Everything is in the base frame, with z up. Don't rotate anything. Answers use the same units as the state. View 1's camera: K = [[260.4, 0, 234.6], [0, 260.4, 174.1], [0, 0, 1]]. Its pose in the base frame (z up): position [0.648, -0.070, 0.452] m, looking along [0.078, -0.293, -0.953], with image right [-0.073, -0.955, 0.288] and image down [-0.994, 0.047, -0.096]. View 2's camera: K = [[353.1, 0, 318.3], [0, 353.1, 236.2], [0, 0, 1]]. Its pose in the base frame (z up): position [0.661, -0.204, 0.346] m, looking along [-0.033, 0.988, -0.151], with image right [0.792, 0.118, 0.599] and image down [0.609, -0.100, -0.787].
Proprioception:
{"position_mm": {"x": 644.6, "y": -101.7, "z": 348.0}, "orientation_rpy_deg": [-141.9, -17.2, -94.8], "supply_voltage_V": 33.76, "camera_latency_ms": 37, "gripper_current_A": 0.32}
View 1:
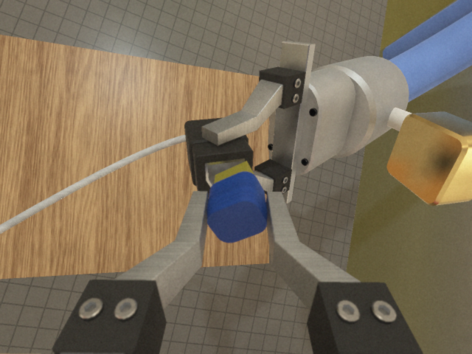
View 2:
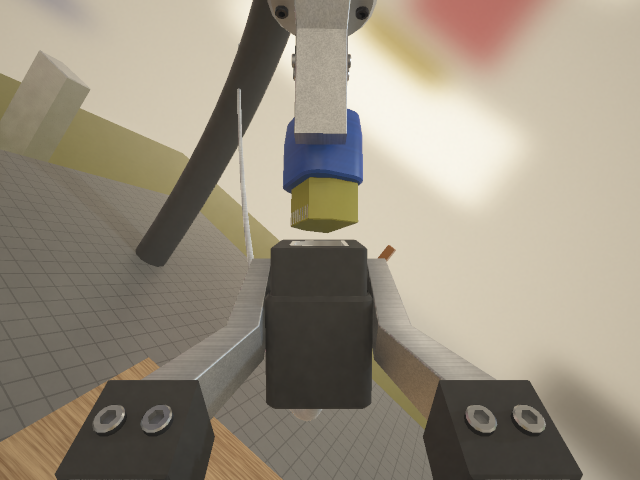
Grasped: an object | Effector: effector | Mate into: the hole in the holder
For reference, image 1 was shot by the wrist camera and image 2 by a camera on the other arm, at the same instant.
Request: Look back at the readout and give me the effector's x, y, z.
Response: {"x": 644.6, "y": -101.7, "z": 348.0}
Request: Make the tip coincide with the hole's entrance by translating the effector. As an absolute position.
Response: {"x": 646.9, "y": -97.3, "z": 343.0}
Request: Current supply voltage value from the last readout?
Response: 33.76 V
